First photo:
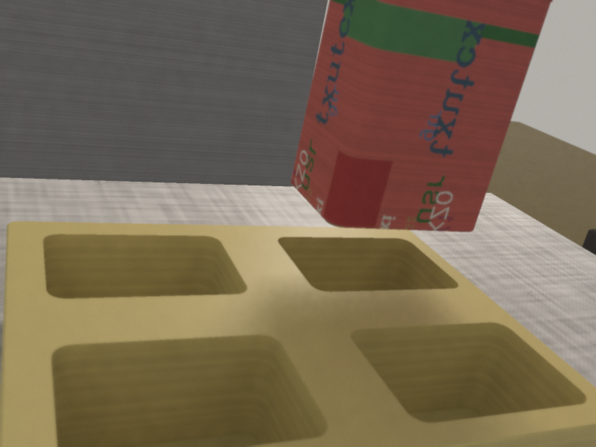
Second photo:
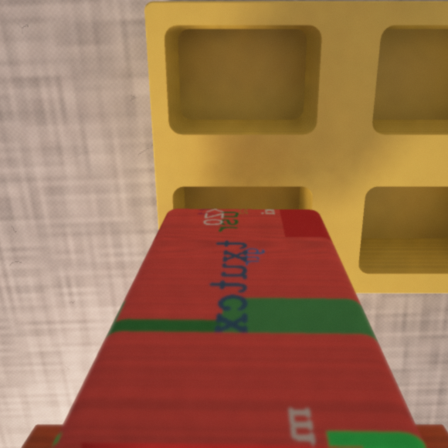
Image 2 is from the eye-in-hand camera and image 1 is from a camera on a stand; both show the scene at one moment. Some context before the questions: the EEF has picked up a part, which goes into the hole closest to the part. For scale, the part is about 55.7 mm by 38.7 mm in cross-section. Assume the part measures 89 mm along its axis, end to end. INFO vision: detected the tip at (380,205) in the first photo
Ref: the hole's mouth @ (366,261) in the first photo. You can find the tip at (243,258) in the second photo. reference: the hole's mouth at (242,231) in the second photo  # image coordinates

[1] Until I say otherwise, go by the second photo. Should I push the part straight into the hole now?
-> Yes. It's lined up and straight, so slide it straight in.
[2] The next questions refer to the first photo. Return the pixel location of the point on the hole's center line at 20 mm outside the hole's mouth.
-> (379,210)
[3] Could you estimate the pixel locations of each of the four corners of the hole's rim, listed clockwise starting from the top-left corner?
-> (273,236), (406,238), (464,288), (315,292)
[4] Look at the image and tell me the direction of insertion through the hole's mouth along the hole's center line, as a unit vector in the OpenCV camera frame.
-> [-0.19, 0.91, 0.37]
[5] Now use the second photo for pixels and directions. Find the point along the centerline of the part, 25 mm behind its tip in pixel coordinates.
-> (242,298)
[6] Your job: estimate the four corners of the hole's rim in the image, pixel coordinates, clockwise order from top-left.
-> (171,186), (313,186), (308,273), (176,273)
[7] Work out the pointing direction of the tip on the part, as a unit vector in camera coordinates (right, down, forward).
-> [0.02, -0.28, 0.96]
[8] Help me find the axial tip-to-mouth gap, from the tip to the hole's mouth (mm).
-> 21.6
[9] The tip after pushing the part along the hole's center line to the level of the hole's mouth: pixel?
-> (242,232)
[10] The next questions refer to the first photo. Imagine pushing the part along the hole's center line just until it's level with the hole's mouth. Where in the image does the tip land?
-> (366,261)
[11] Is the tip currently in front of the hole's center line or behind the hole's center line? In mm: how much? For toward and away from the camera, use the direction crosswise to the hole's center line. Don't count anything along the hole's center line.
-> 0.2 mm behind
